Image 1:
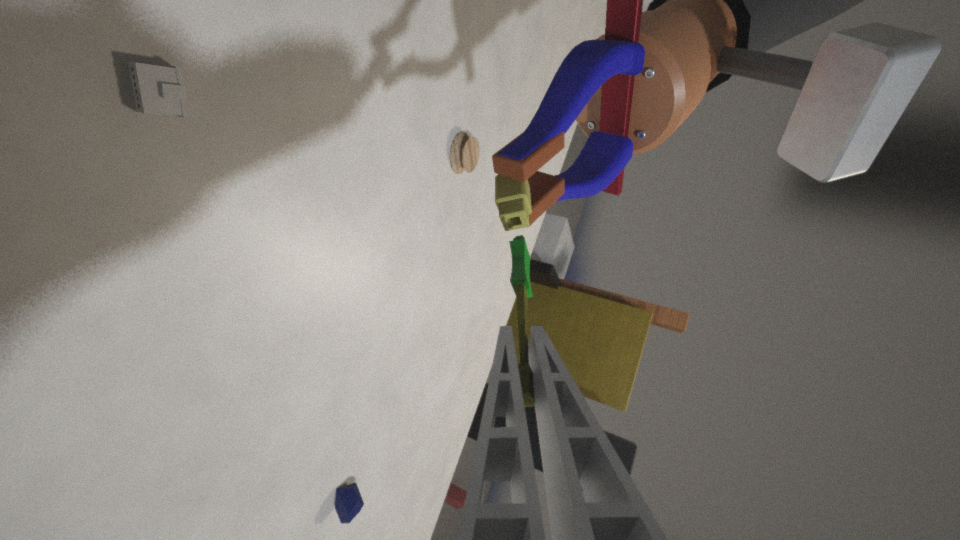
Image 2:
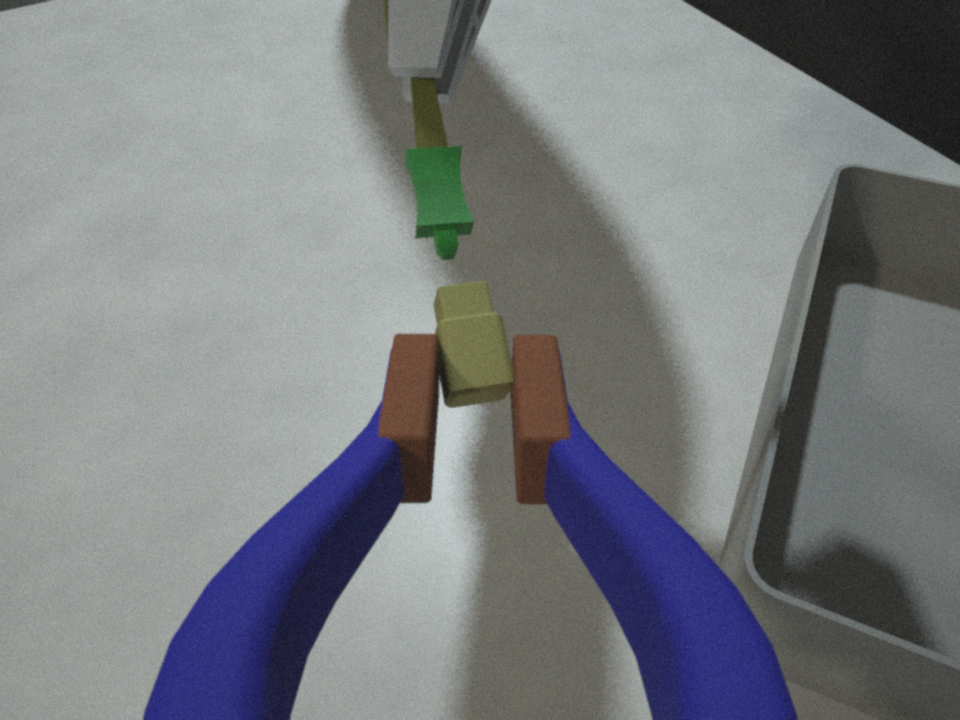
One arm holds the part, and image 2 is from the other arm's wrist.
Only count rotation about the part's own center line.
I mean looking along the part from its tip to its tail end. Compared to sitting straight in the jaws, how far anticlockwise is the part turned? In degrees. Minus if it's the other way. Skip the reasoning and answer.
-18.9

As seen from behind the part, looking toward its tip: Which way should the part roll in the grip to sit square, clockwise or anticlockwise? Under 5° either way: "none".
Clockwise
